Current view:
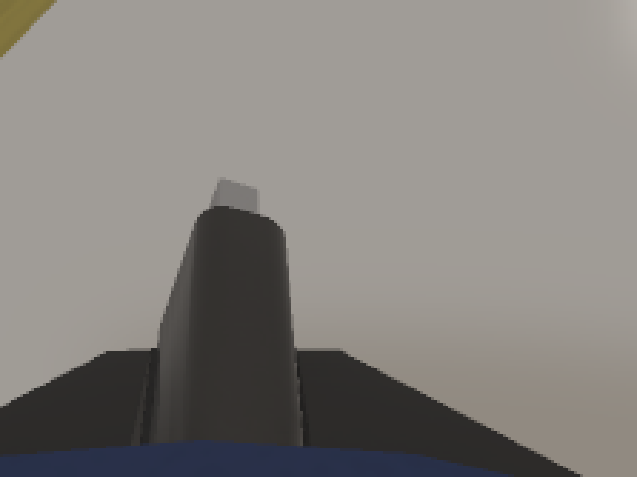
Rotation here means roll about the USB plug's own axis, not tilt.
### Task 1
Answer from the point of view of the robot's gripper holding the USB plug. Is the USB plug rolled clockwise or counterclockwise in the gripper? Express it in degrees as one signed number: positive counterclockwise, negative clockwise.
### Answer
-18
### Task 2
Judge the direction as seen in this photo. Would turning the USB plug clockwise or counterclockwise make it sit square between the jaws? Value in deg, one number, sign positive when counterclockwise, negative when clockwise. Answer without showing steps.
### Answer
+18
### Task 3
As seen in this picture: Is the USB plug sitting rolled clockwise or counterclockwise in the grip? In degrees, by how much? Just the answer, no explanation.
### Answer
18° clockwise
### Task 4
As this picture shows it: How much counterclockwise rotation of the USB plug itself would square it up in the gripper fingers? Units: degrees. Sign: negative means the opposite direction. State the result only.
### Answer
+18
